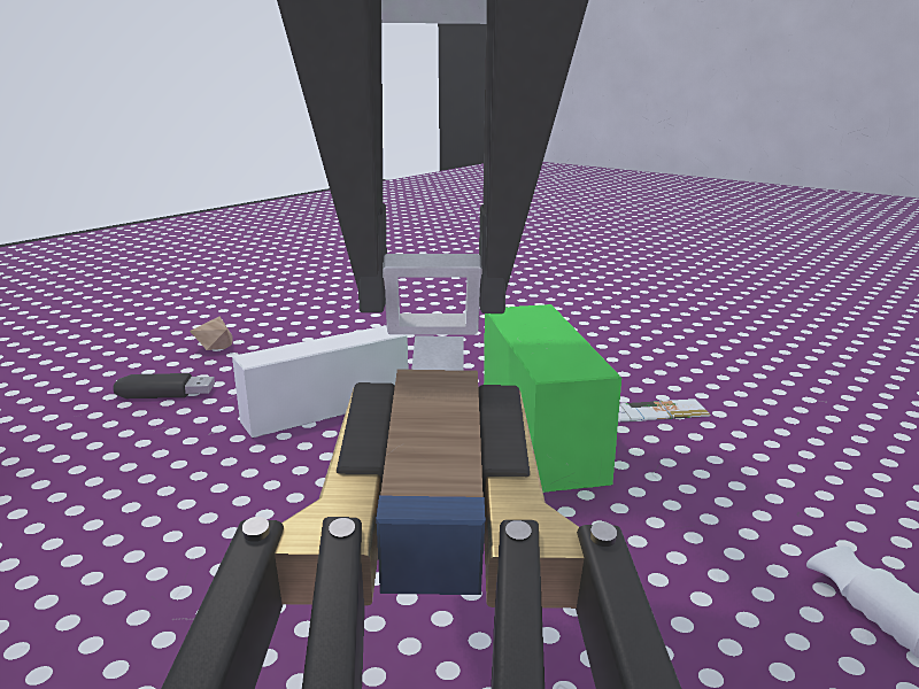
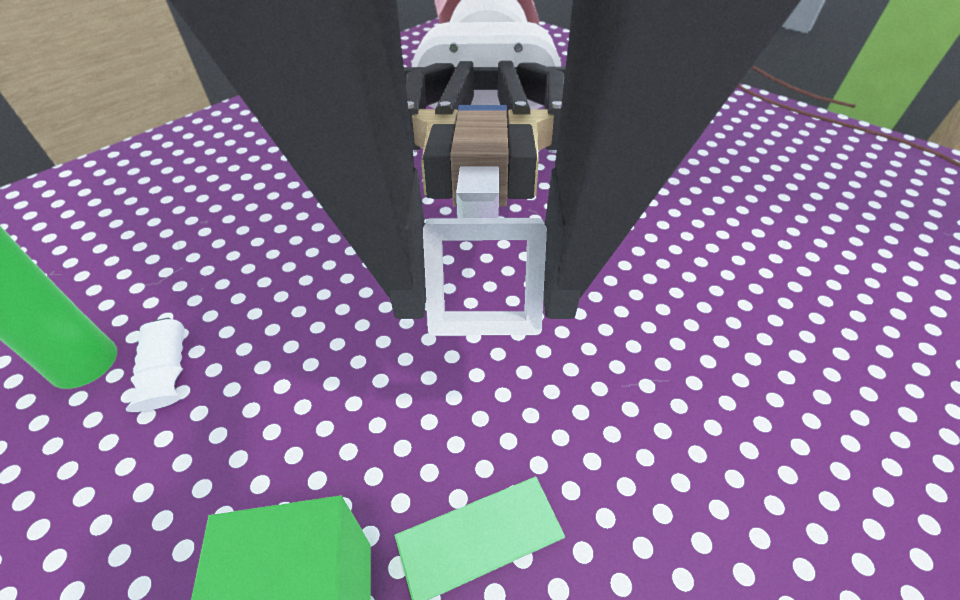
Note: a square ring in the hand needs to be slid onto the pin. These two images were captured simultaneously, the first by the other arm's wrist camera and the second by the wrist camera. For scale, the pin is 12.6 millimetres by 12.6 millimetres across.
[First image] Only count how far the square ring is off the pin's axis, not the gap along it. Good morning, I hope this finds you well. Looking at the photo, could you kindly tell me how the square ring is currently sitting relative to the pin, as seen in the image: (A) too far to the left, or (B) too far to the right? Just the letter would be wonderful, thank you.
A
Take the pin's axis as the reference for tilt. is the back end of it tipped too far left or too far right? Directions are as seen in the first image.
left
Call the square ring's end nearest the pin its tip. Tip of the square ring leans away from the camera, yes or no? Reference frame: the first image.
Yes
